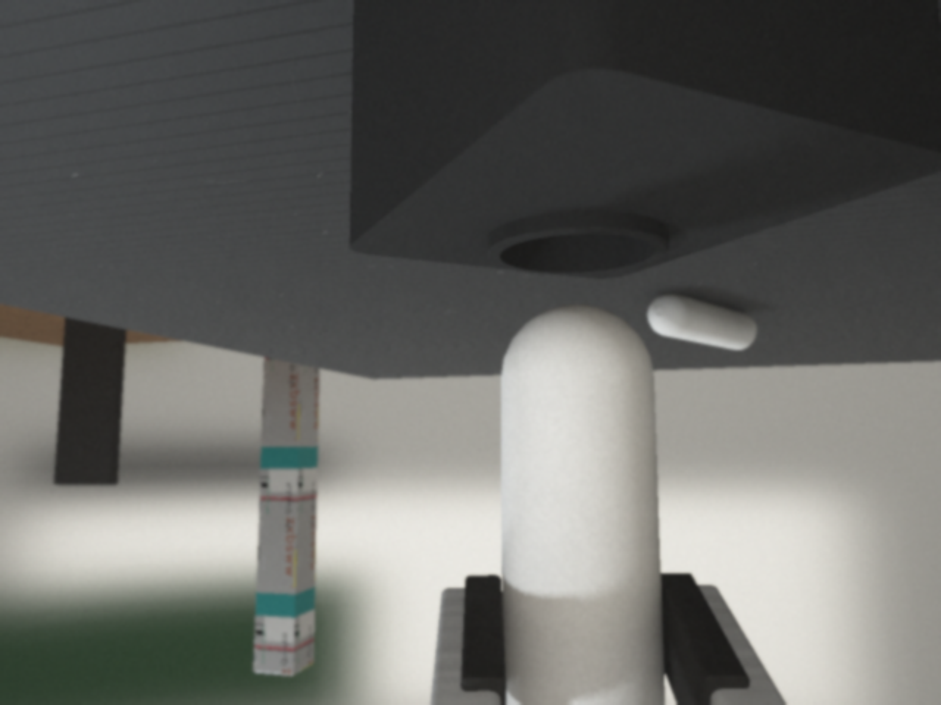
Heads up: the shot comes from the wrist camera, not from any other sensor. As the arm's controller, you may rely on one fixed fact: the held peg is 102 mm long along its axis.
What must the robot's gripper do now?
It's lined up and straight, so slide it straight in.

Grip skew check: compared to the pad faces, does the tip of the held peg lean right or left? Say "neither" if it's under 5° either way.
neither

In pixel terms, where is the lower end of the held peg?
(575,306)

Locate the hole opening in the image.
(576,255)

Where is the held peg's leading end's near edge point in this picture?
(575,303)

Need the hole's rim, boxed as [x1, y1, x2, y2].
[500, 233, 655, 272]

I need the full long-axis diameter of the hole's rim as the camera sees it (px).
156 px

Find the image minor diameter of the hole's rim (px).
38 px

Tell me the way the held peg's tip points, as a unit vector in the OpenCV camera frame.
[0.00, -0.99, 0.16]

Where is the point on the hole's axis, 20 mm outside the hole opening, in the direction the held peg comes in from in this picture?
(579,377)

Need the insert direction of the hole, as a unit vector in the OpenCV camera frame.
[-0.01, -0.99, 0.14]

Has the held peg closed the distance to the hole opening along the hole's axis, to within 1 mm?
No

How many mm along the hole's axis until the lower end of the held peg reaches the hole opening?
9 mm

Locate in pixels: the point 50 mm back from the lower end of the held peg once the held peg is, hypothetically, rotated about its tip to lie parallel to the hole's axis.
(583,629)

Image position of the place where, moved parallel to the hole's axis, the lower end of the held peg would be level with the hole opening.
(573,255)
